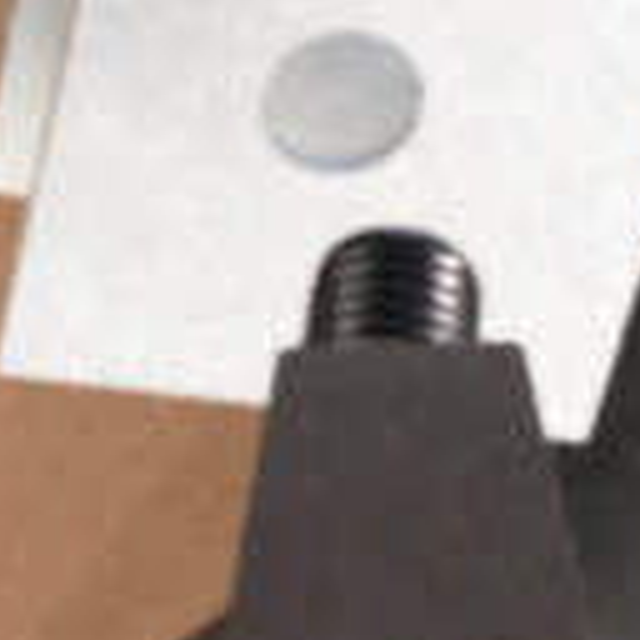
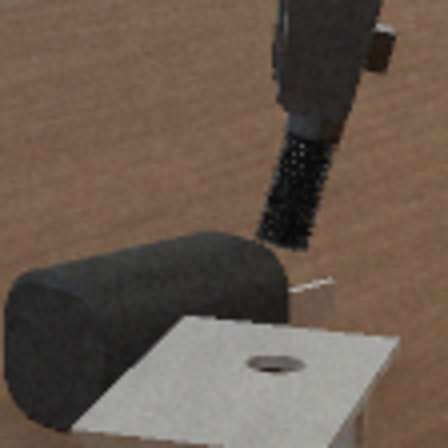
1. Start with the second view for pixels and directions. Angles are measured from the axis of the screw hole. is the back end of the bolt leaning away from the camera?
yes
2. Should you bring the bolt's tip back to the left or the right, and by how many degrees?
The right, 13.5°
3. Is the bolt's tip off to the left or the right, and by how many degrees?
The left, 13.5°
